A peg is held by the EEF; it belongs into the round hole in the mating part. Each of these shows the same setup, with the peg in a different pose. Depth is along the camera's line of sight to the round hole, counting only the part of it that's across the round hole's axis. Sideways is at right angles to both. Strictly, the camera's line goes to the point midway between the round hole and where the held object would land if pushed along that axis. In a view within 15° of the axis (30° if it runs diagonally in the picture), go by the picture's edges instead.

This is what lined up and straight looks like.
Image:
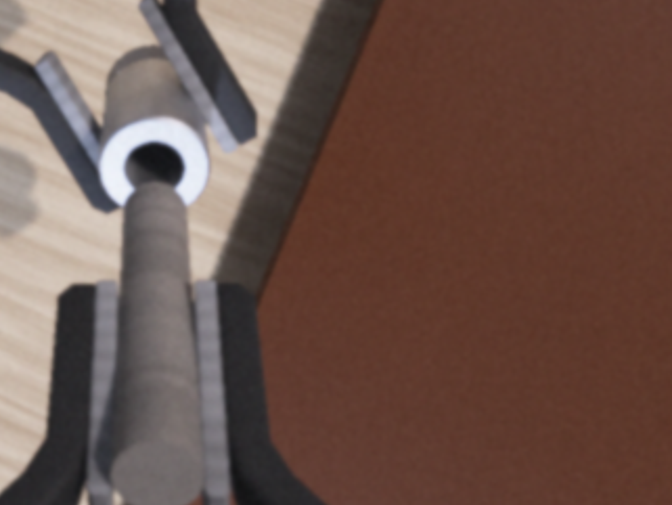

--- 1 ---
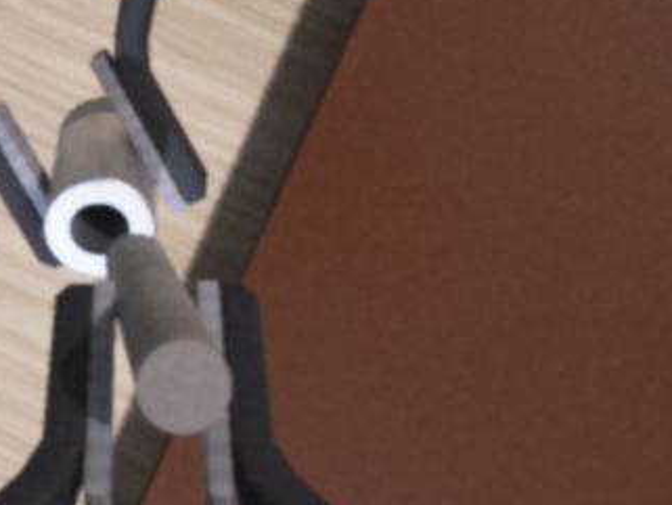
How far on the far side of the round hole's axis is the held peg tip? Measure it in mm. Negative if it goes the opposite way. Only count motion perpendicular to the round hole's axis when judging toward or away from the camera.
-0.2

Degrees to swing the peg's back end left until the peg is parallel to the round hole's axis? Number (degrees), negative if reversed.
+4.8
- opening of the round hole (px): (99, 229)
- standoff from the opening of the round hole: 7.4 mm

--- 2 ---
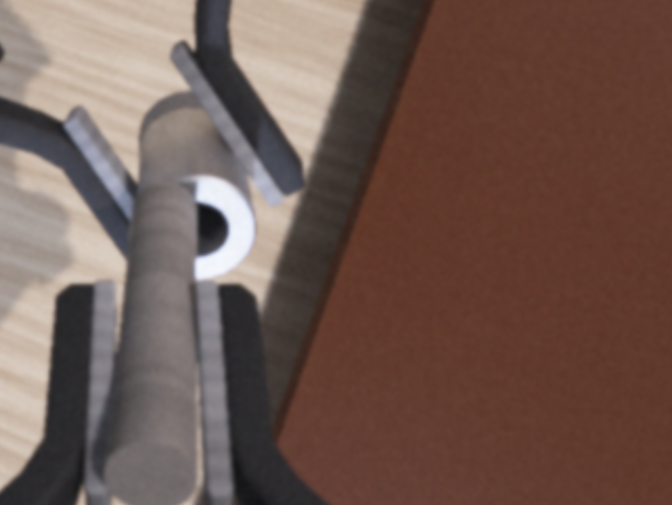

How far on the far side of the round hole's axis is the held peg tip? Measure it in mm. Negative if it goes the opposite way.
-3.1

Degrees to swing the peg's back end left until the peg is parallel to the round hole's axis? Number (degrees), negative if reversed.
-2.3
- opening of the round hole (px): (196, 230)
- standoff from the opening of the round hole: 0.3 mm

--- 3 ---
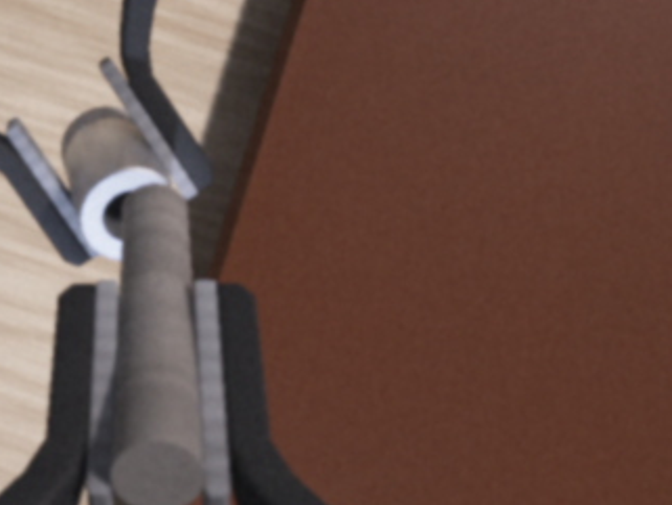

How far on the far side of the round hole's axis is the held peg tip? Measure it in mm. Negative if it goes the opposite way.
-9.3

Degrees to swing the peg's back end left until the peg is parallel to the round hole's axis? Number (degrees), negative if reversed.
-11.5
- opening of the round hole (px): (130, 216)
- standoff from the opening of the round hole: 18.2 mm

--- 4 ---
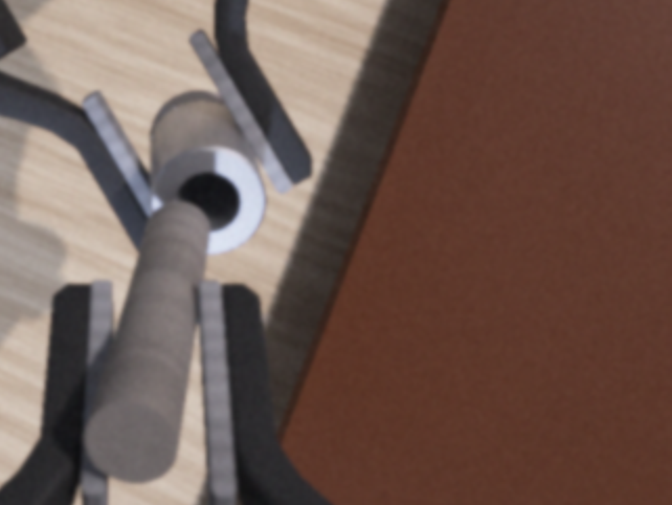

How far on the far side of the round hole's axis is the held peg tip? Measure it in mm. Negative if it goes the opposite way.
+1.5

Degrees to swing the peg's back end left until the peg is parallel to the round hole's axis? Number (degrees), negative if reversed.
-6.6
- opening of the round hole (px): (208, 202)
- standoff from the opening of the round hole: 4.3 mm

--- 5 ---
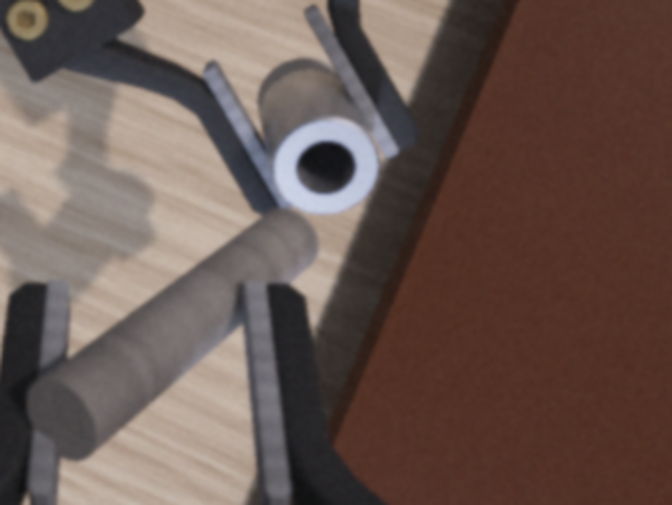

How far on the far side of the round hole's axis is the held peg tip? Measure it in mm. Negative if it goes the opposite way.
-2.6

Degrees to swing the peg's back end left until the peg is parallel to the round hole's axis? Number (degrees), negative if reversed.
-31.1
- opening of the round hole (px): (325, 167)
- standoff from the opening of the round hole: 20.5 mm

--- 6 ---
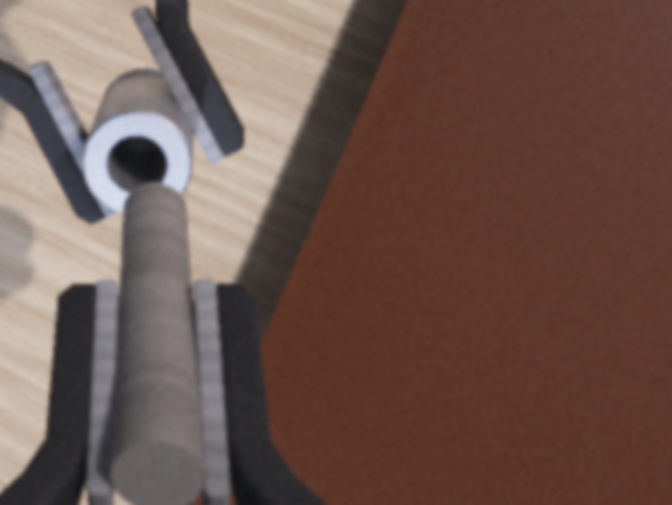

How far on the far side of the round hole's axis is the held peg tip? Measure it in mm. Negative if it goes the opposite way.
+1.5

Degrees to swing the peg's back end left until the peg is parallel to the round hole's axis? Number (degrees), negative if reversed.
+4.1
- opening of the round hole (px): (136, 164)
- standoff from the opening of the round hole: 11.1 mm

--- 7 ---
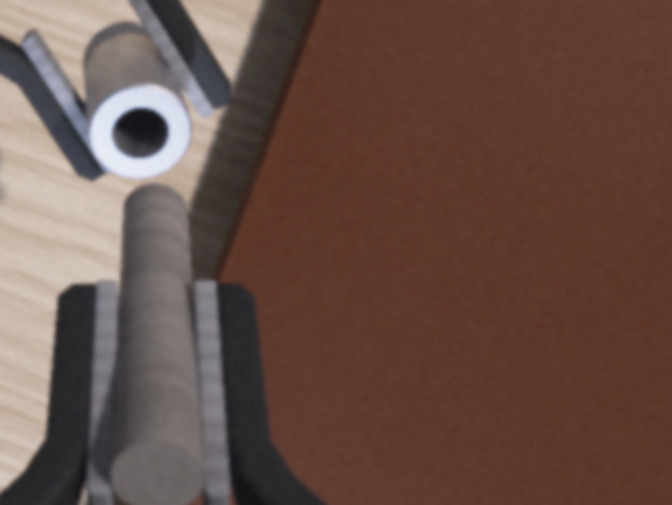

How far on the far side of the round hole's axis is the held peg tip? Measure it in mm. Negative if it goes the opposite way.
0.0

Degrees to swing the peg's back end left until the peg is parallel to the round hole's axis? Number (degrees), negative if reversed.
-5.1
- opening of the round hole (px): (140, 133)
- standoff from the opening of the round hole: 20.1 mm
